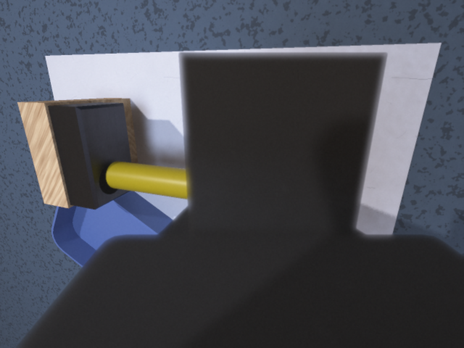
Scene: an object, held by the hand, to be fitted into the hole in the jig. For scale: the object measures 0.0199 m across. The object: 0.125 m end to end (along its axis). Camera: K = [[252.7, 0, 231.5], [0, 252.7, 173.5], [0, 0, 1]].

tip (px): (116, 174)
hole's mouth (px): (111, 179)
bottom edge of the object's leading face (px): (114, 188)
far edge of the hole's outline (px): (121, 180)
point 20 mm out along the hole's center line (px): (133, 182)
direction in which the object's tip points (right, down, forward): [-0.95, -0.11, 0.31]
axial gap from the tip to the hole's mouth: 3 mm
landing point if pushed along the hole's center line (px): (113, 174)
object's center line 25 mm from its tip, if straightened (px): (145, 178)
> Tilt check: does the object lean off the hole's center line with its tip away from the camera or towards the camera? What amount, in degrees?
0°
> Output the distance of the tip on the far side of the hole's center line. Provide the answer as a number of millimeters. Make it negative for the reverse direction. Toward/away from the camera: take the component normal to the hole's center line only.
1
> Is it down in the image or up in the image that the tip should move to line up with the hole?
down
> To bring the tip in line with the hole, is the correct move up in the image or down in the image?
down
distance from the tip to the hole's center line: 4 mm
